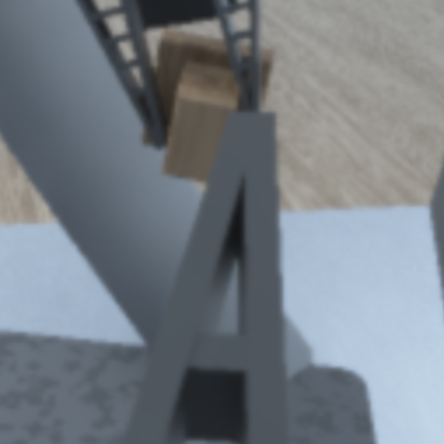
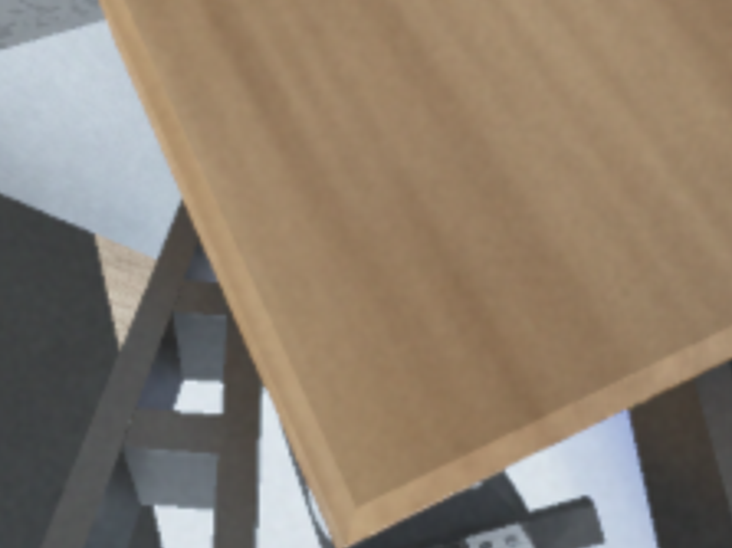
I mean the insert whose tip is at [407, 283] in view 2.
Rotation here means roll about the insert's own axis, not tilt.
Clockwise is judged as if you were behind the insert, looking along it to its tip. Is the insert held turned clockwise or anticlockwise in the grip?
anticlockwise

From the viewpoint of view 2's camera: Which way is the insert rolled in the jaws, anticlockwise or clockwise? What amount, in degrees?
anticlockwise, 27°

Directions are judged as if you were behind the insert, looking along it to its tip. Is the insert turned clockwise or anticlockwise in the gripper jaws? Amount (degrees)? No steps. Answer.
anticlockwise, 27°

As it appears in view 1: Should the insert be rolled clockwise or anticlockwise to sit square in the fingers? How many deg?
anticlockwise, 27°
